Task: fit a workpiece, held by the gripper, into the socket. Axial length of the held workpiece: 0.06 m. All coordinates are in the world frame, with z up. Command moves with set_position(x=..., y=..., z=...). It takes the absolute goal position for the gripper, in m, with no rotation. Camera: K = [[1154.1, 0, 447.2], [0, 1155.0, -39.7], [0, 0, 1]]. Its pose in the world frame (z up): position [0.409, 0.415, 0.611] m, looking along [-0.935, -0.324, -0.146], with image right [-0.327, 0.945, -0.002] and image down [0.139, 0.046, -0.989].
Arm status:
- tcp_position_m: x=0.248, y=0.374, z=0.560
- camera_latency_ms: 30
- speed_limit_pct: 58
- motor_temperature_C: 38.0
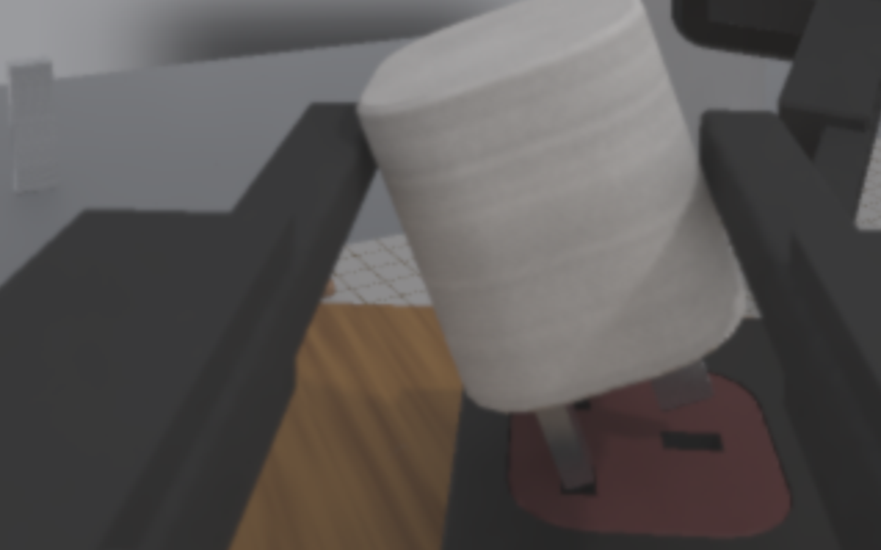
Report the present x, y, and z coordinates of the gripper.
x=0.248, y=0.374, z=0.560
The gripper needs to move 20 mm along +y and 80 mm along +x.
set_position(x=0.328, y=0.394, z=0.560)
